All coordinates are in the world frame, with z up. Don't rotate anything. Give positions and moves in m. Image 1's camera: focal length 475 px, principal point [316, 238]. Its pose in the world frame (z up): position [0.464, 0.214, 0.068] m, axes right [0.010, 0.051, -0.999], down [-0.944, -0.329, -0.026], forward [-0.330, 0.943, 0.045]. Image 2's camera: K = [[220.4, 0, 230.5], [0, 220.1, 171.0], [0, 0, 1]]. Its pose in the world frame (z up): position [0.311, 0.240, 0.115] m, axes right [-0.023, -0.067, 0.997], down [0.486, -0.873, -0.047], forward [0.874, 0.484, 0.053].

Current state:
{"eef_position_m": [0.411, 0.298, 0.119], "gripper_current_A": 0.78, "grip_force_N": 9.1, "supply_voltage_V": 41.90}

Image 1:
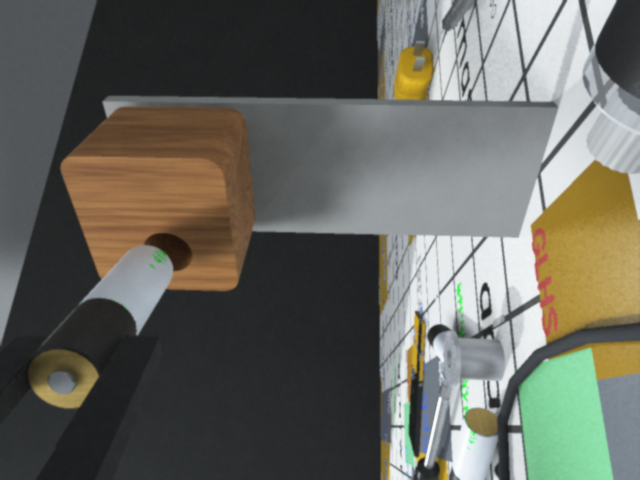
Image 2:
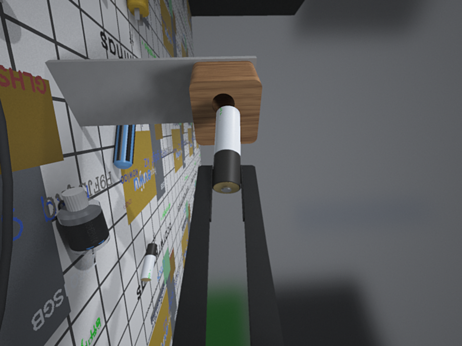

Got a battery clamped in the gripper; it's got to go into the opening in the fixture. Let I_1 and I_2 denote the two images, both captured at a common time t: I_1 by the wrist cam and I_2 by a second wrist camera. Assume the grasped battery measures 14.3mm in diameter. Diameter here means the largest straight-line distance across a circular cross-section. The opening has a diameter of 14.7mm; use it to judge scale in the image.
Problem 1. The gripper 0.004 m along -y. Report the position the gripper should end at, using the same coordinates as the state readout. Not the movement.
[0.411, 0.294, 0.119]

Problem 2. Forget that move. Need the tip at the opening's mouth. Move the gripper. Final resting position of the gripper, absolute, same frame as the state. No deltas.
[0.412, 0.308, 0.116]
